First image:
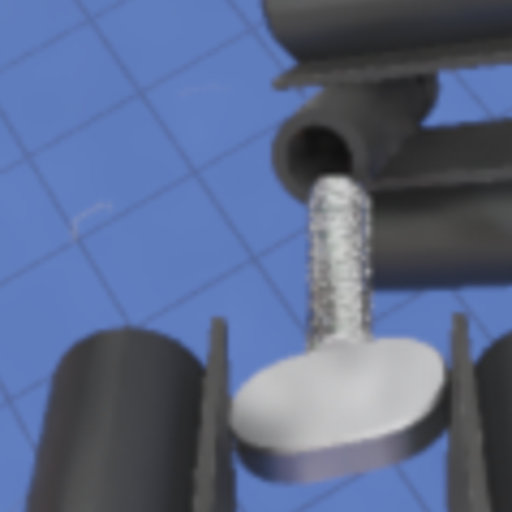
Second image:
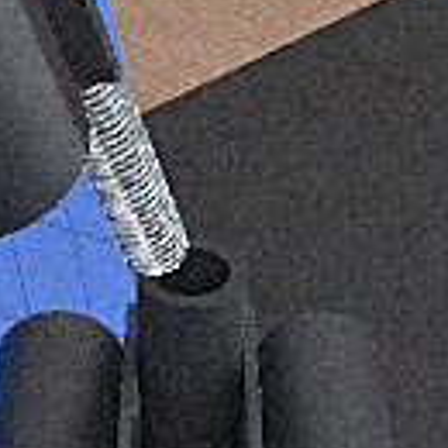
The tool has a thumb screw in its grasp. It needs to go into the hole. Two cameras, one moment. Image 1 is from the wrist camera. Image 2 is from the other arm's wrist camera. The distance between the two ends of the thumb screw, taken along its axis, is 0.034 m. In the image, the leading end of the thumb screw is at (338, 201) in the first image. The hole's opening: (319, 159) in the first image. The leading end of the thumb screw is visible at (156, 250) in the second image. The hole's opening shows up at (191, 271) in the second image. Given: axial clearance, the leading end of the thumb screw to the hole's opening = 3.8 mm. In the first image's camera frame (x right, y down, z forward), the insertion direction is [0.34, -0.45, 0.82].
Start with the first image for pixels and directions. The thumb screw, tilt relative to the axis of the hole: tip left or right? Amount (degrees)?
18° left

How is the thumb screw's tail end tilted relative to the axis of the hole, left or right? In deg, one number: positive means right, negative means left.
18

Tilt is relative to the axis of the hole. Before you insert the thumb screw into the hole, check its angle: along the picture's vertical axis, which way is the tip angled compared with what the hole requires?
Up

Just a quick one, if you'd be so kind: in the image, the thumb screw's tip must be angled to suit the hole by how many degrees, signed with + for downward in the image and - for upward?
+10°

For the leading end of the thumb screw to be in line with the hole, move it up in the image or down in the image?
up

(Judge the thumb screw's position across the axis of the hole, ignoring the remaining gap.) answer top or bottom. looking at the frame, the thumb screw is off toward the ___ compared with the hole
bottom

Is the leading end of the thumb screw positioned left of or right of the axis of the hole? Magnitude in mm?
3.0 mm right

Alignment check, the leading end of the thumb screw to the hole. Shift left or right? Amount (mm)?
3.0 mm left
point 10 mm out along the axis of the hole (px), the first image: (278, 199)
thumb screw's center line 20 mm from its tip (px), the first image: (339, 340)
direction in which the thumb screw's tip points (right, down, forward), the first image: [0.02, -0.62, 0.78]
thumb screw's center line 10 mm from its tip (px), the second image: (119, 163)
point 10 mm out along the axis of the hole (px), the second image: (192, 160)
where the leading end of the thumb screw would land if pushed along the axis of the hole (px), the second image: (156, 291)
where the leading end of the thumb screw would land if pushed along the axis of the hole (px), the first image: (352, 186)

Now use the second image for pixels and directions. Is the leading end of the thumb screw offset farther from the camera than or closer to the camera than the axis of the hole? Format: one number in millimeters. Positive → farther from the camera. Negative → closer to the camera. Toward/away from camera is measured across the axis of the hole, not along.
-2.4

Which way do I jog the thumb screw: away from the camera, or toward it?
away

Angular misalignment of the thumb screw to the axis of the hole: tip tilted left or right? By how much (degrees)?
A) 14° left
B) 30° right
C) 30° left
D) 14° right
D

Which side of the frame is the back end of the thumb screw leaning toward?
Left
